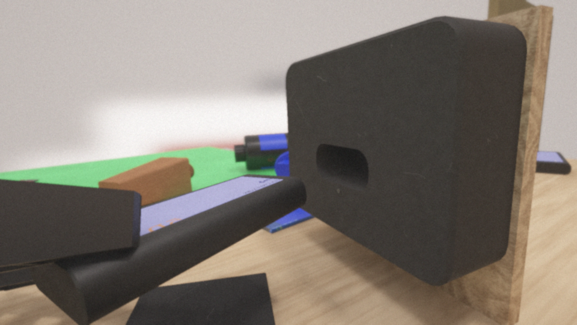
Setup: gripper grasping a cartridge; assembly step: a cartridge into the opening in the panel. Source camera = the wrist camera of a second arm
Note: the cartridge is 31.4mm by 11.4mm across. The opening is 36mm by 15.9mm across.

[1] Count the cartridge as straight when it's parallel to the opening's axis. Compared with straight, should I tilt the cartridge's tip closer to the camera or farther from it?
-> Closer to the camera.
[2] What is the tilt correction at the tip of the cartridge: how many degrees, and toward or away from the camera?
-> 27° toward the camera
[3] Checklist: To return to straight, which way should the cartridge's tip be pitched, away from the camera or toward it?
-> The tip should be pitched 27° toward the camera.
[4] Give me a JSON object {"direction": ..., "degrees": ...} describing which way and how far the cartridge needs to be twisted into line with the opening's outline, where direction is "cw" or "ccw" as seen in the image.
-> {"direction": "cw", "degrees": 3}
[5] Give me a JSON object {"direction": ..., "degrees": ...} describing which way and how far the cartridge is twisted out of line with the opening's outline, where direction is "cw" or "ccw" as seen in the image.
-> {"direction": "ccw", "degrees": 3}
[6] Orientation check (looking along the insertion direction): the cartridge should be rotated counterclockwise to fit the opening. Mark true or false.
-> False
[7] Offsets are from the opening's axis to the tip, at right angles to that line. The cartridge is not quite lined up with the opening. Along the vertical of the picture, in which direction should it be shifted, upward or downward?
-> Upward
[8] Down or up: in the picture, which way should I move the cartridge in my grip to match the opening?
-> up
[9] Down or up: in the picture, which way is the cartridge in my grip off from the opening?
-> down
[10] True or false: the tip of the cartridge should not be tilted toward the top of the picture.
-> True
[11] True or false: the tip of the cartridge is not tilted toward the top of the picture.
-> False
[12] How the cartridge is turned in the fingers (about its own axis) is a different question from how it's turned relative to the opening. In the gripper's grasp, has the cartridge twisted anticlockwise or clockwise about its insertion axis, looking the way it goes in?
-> Clockwise
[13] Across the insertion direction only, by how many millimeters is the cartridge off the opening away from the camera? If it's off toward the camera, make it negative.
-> +3.4 mm
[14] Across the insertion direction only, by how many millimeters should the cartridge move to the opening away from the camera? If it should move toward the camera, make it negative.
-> -3.4 mm
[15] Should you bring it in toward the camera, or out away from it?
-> In toward the camera
